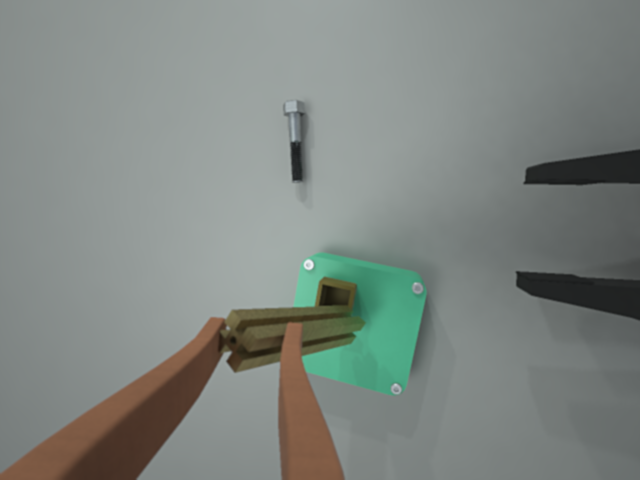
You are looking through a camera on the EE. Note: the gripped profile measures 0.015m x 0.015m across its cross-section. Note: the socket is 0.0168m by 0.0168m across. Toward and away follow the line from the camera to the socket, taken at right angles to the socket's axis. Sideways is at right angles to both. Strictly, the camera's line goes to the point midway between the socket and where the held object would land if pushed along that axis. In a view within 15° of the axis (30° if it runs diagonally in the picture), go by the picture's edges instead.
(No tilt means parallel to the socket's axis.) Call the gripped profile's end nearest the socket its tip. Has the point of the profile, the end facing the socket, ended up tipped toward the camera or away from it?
Away from it

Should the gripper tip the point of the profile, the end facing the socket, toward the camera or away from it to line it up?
Toward the camera

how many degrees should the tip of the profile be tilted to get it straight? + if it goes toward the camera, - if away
+2°

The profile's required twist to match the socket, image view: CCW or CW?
CCW

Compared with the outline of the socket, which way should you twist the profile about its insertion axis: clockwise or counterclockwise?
Twist it counterclockwise.

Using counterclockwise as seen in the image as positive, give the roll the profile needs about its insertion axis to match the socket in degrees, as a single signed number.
23

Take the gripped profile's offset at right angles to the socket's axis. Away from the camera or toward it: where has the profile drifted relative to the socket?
Away from it

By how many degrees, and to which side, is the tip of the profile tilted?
22° to the right

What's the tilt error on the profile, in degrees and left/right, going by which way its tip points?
22° right

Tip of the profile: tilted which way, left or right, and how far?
22° to the right

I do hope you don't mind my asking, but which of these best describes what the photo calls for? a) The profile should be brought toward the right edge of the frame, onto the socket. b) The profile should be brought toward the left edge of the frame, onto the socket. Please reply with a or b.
b

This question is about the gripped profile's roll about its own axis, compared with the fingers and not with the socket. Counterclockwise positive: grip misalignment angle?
-33°

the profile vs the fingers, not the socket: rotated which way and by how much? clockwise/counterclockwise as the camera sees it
clockwise, 33°
